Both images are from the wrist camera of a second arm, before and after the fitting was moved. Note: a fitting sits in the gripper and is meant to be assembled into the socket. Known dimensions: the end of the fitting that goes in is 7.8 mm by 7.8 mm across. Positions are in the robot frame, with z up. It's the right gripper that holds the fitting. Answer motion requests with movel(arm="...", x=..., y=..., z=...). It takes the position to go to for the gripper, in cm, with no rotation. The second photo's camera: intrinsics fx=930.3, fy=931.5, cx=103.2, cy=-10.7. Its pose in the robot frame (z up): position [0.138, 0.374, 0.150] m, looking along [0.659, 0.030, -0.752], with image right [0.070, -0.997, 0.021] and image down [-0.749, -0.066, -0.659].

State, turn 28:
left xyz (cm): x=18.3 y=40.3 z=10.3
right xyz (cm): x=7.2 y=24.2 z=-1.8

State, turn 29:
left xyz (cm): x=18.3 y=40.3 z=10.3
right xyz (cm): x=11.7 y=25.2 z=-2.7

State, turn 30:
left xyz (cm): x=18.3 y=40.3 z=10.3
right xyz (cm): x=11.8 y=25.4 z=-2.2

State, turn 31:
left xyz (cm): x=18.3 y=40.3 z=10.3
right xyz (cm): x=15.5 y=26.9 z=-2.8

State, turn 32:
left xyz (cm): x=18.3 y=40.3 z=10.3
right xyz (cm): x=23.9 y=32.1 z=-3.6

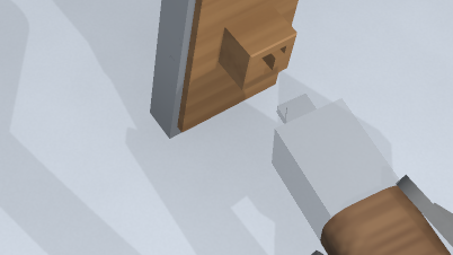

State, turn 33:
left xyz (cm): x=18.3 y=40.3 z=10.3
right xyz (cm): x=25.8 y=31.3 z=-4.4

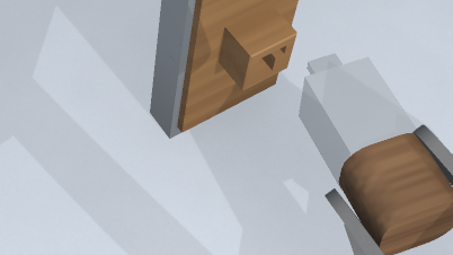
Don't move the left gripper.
movel(arm="left", x=18.3, y=40.3, z=10.3)
